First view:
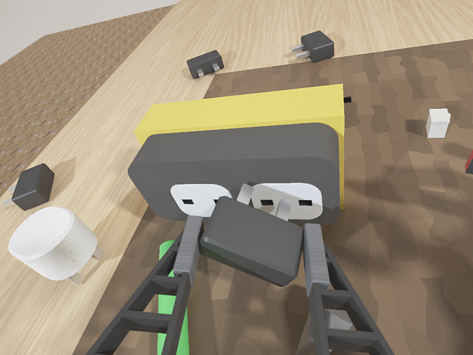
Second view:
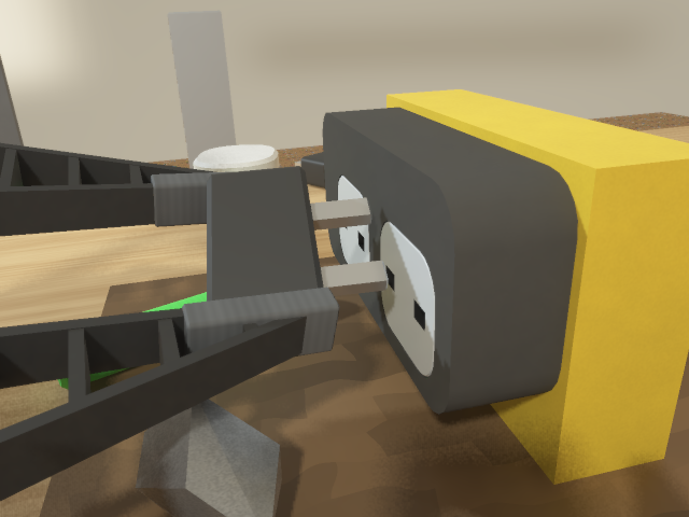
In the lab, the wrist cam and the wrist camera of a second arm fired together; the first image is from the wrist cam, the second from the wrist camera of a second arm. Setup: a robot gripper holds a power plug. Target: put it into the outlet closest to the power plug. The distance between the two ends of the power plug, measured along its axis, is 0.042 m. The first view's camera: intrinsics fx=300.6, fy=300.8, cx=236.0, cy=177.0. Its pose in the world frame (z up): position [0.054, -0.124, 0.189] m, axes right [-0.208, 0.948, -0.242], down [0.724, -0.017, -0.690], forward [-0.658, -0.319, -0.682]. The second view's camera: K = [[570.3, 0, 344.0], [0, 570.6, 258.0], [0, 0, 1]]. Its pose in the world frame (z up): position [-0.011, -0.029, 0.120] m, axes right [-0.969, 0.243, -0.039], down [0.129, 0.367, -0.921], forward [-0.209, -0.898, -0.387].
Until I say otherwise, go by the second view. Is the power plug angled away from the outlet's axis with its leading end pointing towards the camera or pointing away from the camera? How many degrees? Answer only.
towards, 6°
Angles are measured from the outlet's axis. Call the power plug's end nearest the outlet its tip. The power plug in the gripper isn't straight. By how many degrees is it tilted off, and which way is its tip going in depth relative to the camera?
6°, tip toward the camera
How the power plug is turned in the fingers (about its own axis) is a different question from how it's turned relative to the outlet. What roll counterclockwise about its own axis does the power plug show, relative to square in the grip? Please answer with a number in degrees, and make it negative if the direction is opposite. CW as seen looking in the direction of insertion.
-14
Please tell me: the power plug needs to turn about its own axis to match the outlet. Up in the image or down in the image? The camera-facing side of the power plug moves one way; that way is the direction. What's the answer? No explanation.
up
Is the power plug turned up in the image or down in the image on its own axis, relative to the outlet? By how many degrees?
down, 28°
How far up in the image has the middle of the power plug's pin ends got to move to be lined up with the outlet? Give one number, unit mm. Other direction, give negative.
-15
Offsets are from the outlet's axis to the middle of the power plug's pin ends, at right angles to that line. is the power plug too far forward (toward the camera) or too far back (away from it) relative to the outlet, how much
too far back, 2 mm
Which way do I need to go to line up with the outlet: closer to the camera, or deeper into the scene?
Closer to the camera.
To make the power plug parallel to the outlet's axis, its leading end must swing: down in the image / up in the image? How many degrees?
up, 1°
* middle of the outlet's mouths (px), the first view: x=285, y=202
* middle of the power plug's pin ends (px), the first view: x=266, y=194
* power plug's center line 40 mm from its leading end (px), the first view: x=245, y=260
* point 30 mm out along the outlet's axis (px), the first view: x=279, y=248
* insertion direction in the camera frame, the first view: [0.21, -0.72, 0.66]
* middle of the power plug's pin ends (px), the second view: x=377, y=241
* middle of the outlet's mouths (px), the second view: x=403, y=295
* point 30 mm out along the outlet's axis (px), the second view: x=287, y=312
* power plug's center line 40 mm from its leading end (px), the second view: x=221, y=258
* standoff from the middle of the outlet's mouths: 4 mm
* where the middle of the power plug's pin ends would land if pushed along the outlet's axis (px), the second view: x=393, y=239
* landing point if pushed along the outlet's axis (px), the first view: x=267, y=188
